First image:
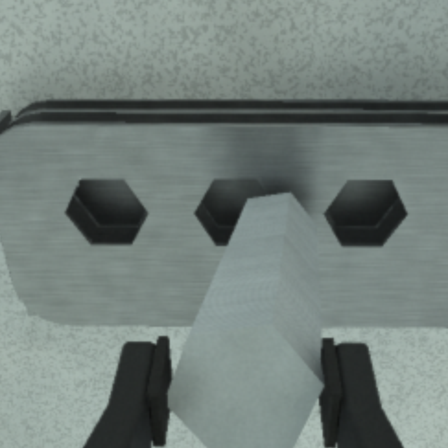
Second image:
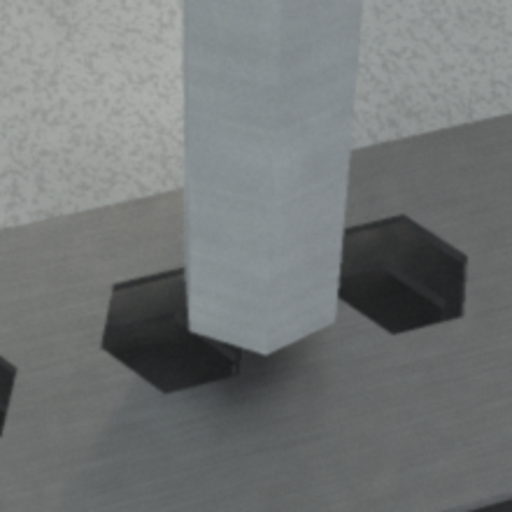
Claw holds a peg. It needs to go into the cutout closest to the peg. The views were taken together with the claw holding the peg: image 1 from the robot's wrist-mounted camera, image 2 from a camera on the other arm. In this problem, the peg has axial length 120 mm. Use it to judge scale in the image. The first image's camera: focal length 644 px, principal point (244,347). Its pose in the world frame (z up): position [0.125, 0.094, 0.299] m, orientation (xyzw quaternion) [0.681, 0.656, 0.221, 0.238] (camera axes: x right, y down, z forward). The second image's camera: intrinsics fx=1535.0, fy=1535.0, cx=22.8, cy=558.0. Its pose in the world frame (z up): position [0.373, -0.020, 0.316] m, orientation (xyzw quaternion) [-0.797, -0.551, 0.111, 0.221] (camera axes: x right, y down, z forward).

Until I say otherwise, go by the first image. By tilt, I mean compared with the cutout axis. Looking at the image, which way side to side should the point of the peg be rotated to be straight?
Left
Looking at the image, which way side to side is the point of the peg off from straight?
Right
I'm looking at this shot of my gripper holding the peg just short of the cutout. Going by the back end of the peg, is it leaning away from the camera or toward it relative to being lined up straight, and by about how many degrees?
Toward the camera, 13.7°
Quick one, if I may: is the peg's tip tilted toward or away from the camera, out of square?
Away
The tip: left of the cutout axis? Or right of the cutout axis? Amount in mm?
14 mm right
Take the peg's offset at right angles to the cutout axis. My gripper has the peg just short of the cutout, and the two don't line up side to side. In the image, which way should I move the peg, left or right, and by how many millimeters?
Left, 14 mm
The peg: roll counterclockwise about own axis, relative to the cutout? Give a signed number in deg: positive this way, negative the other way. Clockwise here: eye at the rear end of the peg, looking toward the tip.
10.4
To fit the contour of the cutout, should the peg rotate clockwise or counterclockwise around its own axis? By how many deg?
10.4 degrees clockwise
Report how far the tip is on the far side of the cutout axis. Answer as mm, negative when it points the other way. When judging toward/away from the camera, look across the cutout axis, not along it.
3
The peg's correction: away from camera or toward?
Toward the camera.
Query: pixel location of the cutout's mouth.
(235,213)
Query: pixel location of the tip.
(274,231)
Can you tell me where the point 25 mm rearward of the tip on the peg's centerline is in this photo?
(270,251)
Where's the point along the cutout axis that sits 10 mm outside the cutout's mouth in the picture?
(235,226)
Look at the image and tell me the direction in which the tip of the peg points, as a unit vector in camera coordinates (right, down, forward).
[0.09, -0.41, 0.91]
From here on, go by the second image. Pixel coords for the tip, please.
(258,298)
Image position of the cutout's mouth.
(176,328)
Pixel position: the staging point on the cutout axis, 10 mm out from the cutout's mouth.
(184,294)
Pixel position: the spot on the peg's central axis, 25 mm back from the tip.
(262,185)
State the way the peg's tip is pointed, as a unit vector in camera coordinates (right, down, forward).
[0.09, 0.64, 0.77]
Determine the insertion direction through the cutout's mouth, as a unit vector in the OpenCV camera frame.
[-0.07, 0.47, 0.88]
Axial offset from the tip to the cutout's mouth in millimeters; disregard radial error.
8 mm
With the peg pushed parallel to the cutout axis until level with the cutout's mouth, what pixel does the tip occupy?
(250,324)
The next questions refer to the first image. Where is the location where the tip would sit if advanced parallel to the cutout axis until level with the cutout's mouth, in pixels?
(274,221)
